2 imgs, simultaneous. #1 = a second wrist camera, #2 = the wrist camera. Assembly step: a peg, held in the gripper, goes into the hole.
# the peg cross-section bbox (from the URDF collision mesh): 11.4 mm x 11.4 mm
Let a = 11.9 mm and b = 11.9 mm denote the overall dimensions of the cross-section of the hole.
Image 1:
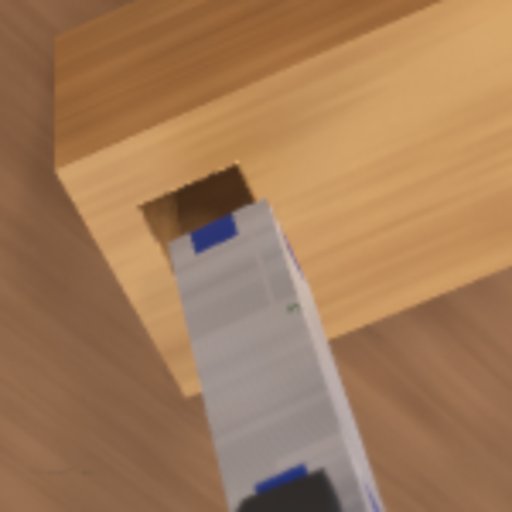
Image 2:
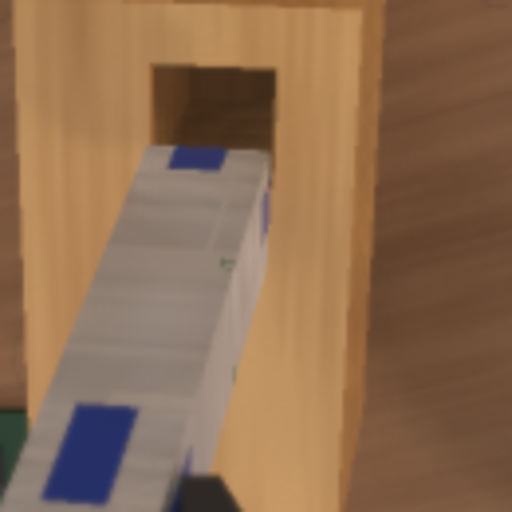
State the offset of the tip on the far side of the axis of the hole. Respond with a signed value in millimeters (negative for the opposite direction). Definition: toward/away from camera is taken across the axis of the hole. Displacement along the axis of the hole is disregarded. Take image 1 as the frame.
-2
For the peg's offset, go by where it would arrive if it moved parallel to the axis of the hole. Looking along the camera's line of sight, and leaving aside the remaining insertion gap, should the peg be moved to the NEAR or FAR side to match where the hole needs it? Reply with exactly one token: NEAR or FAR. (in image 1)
FAR
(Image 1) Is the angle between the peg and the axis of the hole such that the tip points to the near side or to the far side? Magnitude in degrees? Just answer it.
1° to the far side
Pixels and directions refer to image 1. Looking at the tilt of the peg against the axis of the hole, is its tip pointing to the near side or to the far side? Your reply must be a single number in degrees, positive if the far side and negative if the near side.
1
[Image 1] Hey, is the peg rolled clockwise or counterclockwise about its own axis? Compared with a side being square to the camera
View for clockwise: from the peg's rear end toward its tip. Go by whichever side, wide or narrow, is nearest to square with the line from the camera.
Counterclockwise
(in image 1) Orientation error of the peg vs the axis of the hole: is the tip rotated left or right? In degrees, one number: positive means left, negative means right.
4
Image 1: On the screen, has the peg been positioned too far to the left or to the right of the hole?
It has been positioned too far to the right.
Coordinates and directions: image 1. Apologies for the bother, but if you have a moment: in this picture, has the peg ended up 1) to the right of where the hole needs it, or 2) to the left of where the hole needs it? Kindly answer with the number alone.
1
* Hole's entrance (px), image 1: (210,229)
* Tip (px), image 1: (238,261)
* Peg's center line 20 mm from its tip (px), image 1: (266,362)
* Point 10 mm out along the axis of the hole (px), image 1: (215,276)
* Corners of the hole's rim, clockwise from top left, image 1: (138,207), (236,165), (279,250), (184,290)
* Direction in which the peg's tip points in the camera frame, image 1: [-0.17, -0.64, 0.75]
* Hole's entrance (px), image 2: (212,126)
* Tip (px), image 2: (209,202)
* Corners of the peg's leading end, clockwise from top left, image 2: (148,143), (270,149), (268,259), (150,252)
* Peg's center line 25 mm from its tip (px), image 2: (163,336)
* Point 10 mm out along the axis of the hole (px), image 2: (197,164)
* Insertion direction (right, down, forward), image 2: [0.21, -0.52, 0.83]
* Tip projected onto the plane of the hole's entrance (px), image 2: (225,158)
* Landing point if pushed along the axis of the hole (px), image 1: (231,208)
